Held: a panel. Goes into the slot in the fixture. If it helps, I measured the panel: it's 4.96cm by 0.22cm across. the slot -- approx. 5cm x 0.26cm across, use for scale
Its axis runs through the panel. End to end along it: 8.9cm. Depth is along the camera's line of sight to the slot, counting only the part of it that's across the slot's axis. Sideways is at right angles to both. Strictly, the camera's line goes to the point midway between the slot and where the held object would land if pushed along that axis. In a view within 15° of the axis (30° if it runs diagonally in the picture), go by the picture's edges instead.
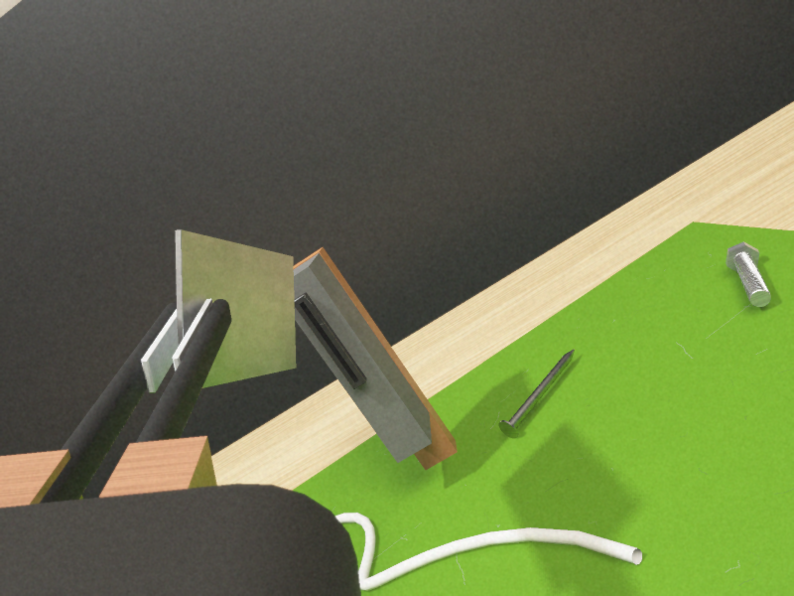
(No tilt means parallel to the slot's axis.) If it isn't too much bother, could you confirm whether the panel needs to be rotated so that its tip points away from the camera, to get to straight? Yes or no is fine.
No
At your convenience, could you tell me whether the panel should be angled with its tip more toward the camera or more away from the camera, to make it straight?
Toward
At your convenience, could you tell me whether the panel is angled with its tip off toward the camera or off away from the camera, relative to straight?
Away
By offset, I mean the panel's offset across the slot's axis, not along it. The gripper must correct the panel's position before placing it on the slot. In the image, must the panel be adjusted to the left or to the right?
To the right
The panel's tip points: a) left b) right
b
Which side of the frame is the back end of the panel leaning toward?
Left
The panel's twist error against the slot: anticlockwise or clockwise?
The twist error is clockwise.
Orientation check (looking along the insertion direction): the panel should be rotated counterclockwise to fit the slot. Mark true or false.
True
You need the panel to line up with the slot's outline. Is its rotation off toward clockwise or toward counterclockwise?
It's off toward clockwise.
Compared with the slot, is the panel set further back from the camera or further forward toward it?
Further forward
